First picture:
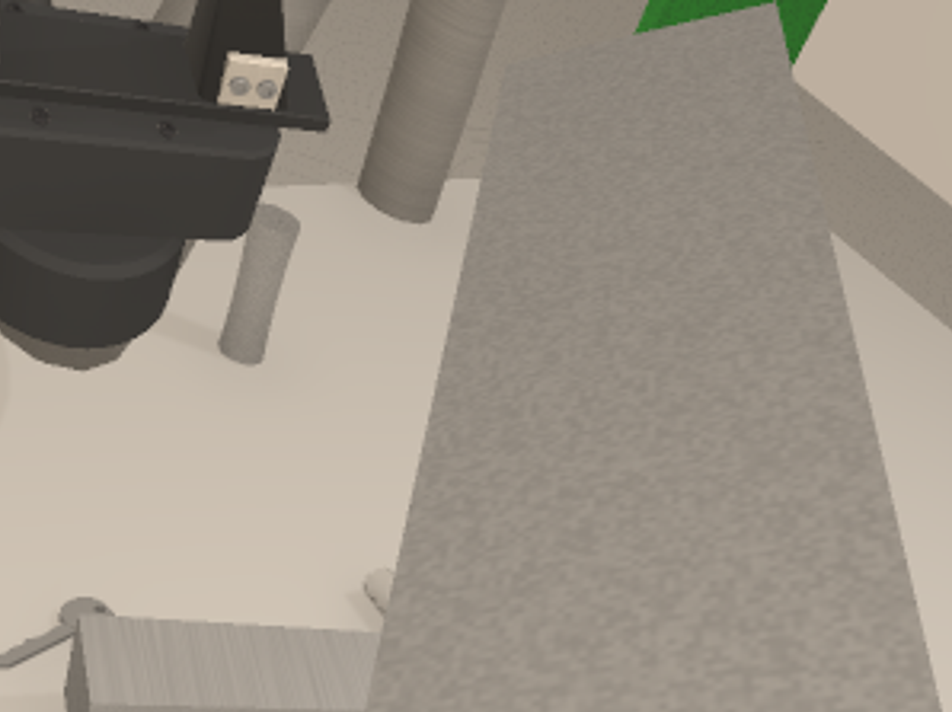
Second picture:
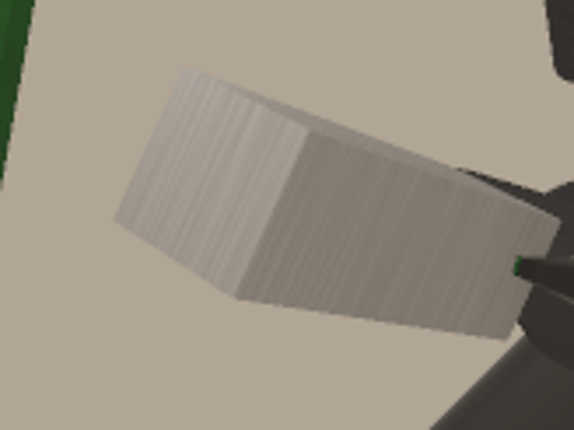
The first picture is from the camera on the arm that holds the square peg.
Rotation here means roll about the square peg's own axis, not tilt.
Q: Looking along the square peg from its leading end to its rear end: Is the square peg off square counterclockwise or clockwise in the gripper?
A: clockwise
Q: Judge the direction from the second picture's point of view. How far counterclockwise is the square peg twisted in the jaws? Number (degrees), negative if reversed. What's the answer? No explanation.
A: -8.0
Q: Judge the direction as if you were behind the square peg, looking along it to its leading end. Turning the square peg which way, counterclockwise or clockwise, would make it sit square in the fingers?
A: clockwise
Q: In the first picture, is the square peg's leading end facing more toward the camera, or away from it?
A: away
